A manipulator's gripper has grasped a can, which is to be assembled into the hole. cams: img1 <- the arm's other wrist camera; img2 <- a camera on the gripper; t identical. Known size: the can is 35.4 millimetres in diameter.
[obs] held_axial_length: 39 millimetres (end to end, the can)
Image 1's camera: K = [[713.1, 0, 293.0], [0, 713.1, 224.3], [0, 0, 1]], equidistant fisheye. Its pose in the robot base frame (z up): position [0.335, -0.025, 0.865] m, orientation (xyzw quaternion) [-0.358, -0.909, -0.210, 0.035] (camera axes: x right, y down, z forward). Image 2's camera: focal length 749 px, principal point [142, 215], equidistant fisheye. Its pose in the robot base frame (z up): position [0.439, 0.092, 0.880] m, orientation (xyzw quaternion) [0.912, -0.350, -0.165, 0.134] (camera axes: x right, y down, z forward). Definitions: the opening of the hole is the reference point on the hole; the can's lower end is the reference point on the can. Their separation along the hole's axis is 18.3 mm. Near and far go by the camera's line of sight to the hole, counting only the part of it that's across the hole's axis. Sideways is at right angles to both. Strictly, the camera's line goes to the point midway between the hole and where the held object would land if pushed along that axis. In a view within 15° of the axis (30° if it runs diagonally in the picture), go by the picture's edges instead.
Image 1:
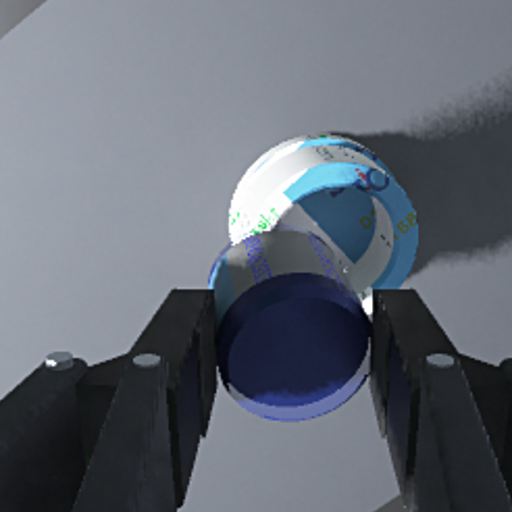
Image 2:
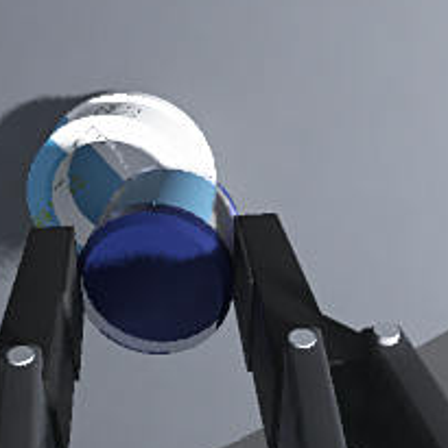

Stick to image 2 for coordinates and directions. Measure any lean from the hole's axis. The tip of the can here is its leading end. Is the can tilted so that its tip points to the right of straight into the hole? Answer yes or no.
no

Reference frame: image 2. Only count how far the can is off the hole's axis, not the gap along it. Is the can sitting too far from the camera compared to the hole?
No

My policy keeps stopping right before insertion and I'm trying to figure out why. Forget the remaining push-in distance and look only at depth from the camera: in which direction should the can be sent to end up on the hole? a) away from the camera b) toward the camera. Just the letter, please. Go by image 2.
a

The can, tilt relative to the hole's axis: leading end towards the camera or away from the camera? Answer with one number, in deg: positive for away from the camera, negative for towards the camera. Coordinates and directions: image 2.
1.4

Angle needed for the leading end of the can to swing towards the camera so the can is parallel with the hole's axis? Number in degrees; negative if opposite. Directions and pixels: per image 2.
1.4

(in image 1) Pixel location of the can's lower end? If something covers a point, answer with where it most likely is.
[274, 283]

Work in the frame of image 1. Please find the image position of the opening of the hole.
[335, 248]

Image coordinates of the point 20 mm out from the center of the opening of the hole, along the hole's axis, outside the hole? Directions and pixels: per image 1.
[355, 277]

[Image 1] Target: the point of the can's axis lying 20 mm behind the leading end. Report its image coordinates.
[286, 319]

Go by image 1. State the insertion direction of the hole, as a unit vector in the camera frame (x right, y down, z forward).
[-0.21, -0.36, 0.91]

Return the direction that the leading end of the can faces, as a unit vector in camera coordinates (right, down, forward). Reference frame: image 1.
[-0.17, -0.36, 0.92]

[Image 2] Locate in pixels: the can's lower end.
[173, 224]

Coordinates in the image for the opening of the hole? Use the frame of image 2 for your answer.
[110, 202]

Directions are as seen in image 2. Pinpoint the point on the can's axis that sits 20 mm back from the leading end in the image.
[163, 255]

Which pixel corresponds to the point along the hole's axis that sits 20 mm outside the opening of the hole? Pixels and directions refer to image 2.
[91, 227]

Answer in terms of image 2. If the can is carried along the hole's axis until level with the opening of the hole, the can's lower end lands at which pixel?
[184, 201]

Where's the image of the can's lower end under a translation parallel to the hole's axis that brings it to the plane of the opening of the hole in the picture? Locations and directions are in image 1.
[261, 256]
